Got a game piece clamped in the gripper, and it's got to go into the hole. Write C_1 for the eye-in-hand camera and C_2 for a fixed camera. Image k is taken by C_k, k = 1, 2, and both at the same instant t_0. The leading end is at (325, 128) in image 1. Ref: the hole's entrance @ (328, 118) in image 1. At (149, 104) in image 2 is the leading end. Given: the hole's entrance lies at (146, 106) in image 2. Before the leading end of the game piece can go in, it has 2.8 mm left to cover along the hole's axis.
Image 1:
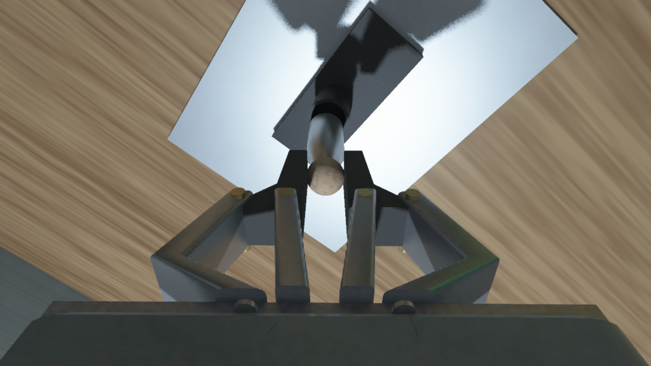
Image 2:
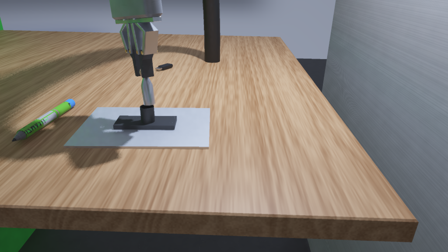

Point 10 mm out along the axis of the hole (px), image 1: (325, 126)
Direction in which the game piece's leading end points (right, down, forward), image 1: [0.00, -0.52, 0.85]
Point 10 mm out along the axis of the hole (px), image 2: (146, 100)
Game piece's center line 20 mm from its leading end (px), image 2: (147, 91)
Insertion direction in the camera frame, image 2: [-0.02, 0.91, 0.42]
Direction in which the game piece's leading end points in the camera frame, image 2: [0.07, 0.94, 0.32]
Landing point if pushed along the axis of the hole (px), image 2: (149, 106)
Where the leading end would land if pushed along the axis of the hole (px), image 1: (326, 126)
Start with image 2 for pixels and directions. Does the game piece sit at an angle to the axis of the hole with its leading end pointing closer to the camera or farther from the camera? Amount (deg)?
6.7 deg closer
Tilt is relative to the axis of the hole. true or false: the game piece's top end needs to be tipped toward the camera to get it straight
true
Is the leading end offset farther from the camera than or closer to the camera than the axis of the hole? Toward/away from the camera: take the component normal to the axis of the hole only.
Farther
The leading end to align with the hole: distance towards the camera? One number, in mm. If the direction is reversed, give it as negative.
1.1
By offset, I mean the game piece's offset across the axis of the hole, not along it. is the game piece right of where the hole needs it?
yes
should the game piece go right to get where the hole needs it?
no
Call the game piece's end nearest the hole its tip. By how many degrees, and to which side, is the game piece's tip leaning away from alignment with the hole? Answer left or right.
3.9 degrees, right
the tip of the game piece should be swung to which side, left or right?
left
